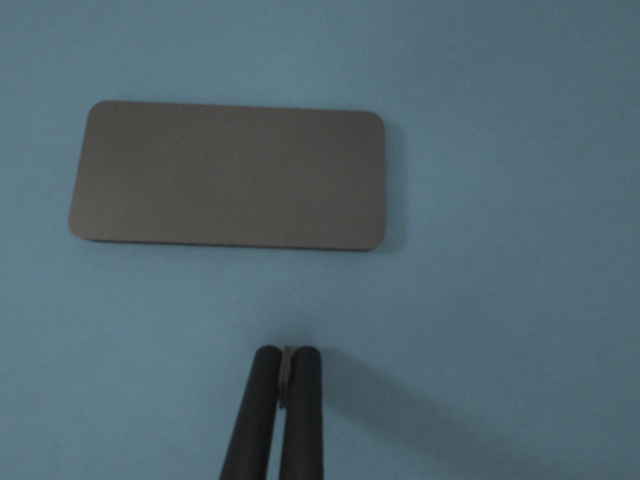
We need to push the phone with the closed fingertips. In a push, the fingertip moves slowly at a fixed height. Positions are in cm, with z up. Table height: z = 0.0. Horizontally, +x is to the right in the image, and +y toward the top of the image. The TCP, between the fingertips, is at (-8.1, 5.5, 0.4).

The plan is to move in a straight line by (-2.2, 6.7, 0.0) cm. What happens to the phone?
It slides along with almost no turn.

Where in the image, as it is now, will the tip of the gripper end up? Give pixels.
(242, 201)

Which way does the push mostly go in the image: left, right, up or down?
up

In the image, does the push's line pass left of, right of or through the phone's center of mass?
Through it
